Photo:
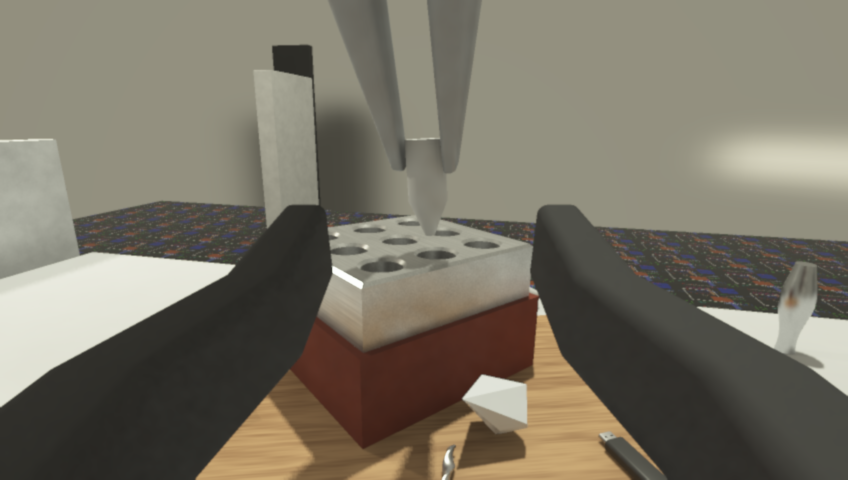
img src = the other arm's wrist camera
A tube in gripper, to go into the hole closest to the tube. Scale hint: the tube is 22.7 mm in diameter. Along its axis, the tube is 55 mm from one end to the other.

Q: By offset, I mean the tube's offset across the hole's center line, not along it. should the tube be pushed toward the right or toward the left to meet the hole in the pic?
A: toward the right
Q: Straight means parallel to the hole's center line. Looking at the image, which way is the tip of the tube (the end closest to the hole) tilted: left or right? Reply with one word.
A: right
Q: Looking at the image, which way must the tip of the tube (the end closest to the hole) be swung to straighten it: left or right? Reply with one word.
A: left
